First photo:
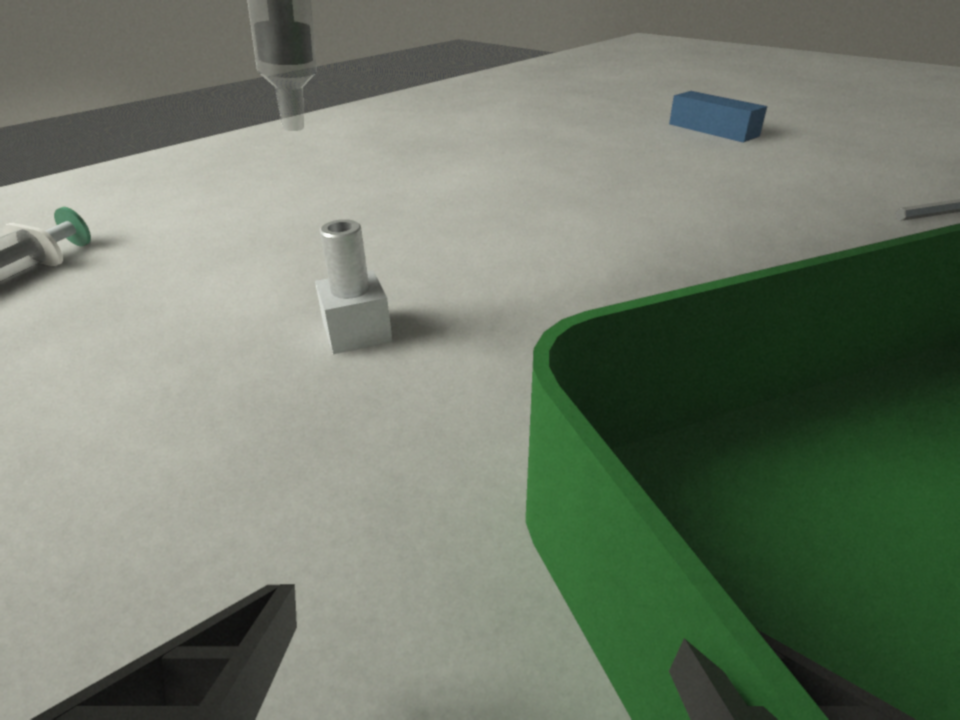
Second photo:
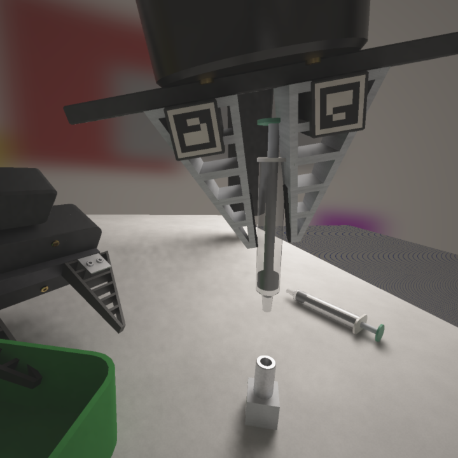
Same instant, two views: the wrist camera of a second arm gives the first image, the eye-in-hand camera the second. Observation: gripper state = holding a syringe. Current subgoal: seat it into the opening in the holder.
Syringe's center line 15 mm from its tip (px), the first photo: x=285, y=51
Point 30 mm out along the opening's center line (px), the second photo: x=271, y=307
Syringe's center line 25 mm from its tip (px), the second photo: x=268, y=264
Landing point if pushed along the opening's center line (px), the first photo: x=313, y=234
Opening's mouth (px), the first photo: x=340, y=227
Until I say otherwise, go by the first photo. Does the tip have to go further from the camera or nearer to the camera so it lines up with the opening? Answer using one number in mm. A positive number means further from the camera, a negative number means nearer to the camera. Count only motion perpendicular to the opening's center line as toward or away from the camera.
2.3
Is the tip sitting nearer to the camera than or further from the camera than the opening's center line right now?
Nearer
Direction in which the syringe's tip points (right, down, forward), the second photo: [0.01, 0.96, 0.27]
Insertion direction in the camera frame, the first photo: [0.02, 0.81, 0.59]
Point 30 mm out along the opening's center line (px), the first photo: x=319, y=96
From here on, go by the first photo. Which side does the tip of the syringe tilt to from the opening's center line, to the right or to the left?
Left
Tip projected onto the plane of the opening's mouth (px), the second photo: x=262, y=352
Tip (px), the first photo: x=293, y=127
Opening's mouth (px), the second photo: x=266, y=361
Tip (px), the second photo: x=266, y=309
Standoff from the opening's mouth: 24.7 mm
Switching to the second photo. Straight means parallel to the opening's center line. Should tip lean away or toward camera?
toward
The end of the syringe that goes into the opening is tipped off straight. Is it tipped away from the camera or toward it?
away
